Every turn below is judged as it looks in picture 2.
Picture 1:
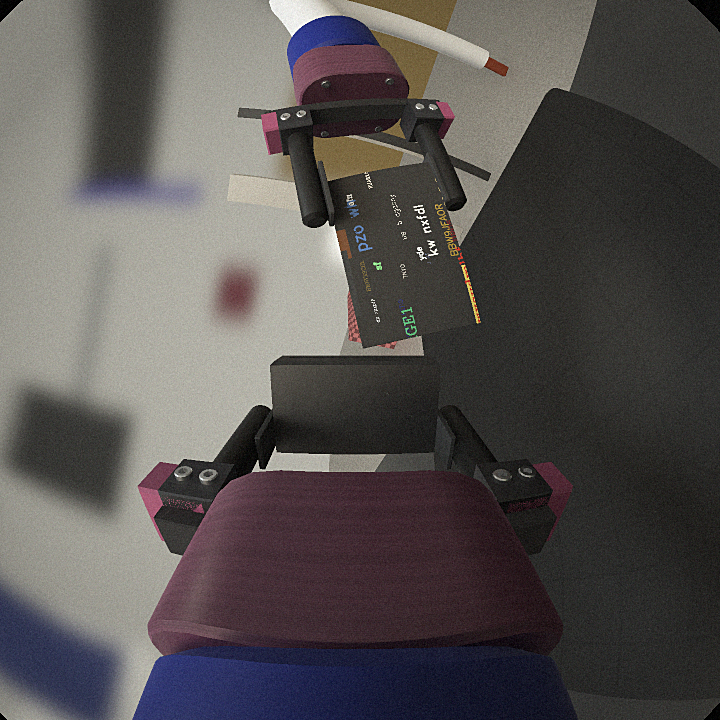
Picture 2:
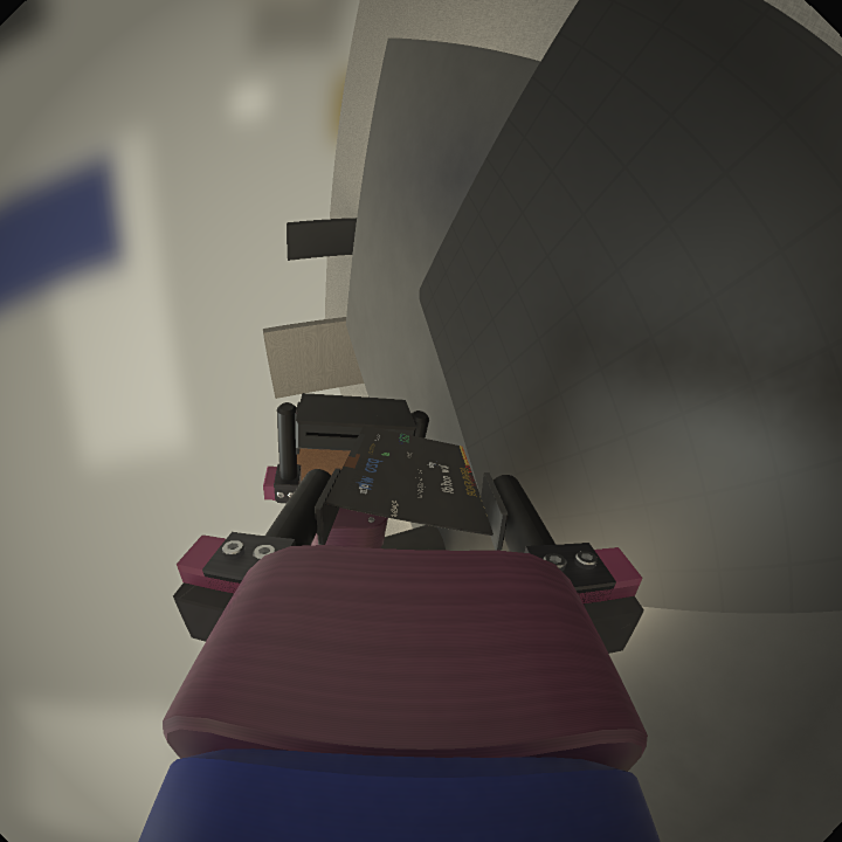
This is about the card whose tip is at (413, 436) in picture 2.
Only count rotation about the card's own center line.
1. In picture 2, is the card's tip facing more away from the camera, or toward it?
Away
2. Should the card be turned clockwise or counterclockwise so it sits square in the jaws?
Counterclockwise
